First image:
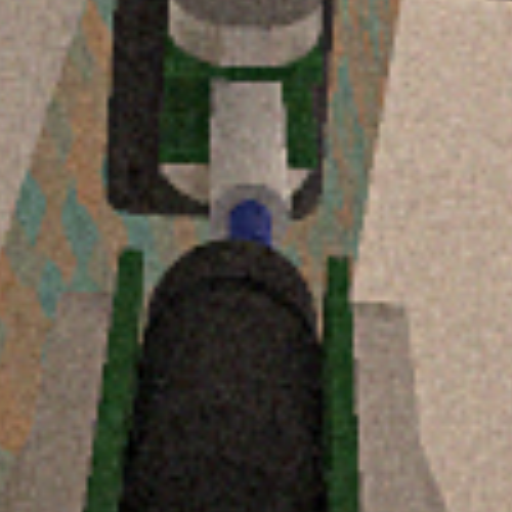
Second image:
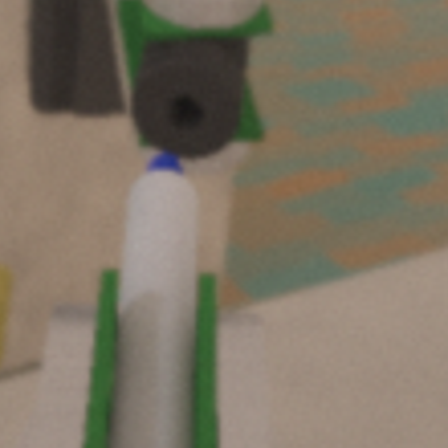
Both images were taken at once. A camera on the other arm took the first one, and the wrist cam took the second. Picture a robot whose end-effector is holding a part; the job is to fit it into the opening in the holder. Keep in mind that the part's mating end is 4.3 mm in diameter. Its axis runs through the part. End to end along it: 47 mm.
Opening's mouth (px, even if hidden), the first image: (231, 323)
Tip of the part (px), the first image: (249, 255)
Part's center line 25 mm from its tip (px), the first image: (247, 101)
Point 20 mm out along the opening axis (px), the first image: (237, 199)
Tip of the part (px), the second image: (164, 168)
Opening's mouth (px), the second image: (184, 112)
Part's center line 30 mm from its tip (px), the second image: (152, 409)
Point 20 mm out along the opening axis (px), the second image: (160, 231)
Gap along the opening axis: 11.9 mm
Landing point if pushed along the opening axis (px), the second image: (178, 102)
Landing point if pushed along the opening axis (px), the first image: (247, 333)
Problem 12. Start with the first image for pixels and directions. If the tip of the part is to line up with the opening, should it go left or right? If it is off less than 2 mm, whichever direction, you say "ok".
ok
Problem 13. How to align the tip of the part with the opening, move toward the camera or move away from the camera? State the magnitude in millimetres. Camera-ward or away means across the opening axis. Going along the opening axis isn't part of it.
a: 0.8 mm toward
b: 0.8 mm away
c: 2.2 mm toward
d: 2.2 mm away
a
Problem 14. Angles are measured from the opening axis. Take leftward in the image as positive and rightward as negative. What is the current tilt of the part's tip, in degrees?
-2°
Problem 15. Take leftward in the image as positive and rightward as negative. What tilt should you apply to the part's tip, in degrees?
2°
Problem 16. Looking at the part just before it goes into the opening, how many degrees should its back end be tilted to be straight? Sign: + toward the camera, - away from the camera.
-7°
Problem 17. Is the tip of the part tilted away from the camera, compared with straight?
Yes
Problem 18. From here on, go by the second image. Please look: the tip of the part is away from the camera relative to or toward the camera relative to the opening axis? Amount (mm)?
Toward, 1.3 mm
